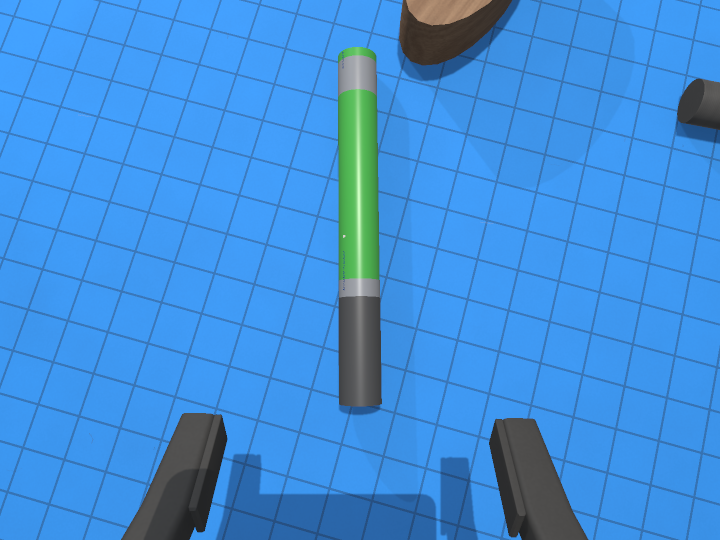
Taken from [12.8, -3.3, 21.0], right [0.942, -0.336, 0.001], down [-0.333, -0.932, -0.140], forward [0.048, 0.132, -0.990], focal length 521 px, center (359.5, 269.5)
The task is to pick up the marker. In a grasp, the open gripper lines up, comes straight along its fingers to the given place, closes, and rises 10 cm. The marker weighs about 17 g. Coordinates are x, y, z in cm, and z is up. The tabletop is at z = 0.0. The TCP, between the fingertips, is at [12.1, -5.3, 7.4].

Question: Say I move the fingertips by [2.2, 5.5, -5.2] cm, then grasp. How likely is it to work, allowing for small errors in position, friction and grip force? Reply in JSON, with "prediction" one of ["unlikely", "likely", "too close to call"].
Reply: {"prediction": "unlikely"}

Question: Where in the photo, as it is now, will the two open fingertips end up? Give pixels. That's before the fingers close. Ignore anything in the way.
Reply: [273, 238] and [456, 241]
